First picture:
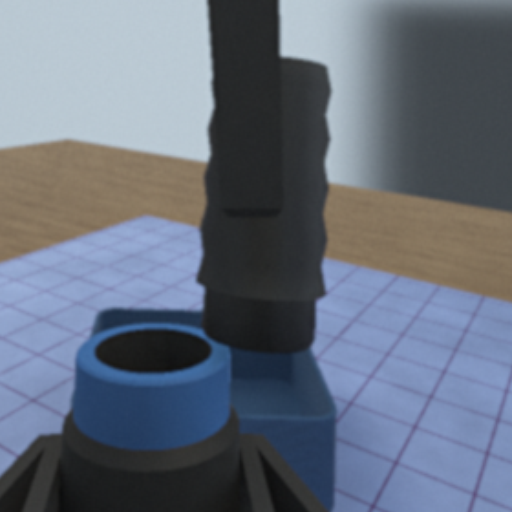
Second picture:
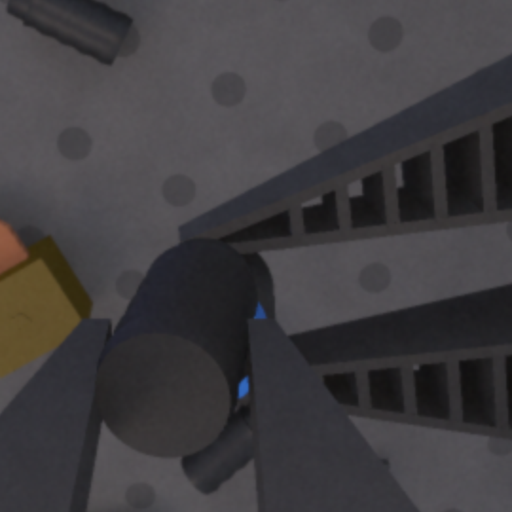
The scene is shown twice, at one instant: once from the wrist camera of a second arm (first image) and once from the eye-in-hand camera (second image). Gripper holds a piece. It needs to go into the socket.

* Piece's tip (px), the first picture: (257, 336)
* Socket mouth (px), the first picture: (153, 349)
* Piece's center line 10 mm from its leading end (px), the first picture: (261, 265)
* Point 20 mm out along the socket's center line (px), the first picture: (156, 210)
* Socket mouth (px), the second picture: (207, 352)
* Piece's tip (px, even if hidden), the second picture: (205, 281)
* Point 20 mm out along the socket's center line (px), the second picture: (201, 414)
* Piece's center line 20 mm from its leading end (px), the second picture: (187, 329)
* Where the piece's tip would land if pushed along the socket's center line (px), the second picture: (206, 275)
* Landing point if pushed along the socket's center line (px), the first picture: (257, 353)
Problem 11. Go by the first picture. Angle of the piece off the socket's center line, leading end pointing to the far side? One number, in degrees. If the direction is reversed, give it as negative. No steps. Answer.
-5
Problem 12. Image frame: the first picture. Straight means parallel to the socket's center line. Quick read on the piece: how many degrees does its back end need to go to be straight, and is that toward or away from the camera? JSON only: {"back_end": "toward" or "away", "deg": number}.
{"back_end": "toward", "deg": 5}
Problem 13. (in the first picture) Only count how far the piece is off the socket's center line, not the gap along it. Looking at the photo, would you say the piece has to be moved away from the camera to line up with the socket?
Yes
